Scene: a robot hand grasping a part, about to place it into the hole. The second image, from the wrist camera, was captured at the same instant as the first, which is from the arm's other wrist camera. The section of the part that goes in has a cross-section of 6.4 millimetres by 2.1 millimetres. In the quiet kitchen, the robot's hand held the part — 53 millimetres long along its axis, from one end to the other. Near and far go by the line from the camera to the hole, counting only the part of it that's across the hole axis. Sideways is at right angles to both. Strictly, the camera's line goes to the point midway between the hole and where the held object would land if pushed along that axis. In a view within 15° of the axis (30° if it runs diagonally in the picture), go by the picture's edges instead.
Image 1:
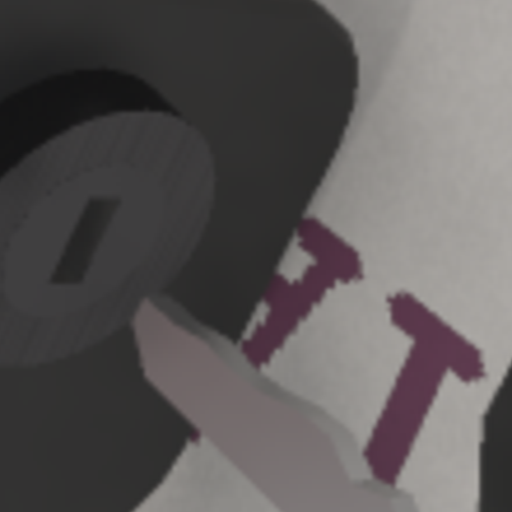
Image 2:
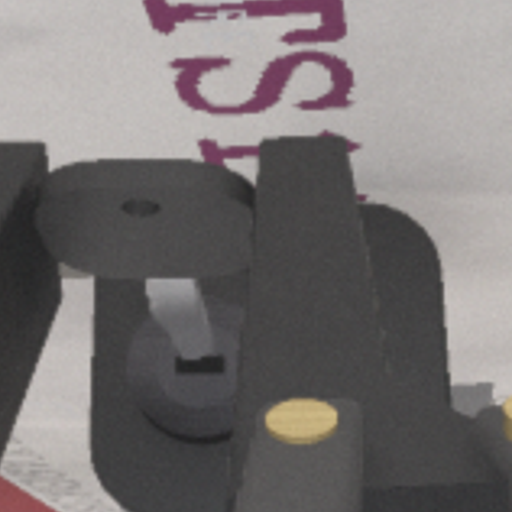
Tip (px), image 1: [150, 308]
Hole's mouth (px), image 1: [84, 240]
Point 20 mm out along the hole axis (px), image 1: [258, 421]
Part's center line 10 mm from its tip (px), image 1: [245, 400]
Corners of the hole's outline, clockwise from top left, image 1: [89, 196], [122, 196], [79, 283], [46, 284]
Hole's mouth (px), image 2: [199, 365]
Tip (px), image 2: [190, 351]
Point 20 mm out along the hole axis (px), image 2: [183, 322]
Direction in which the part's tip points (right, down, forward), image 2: [-0.02, 0.60, 0.80]
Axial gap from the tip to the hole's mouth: 8 mm
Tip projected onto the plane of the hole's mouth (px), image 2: [197, 368]
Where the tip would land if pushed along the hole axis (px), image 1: [81, 236]

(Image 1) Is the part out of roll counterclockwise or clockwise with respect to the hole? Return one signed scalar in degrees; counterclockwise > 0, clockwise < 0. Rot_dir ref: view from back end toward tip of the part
0

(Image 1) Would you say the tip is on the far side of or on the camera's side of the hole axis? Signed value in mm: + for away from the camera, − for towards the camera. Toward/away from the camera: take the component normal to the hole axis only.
-1
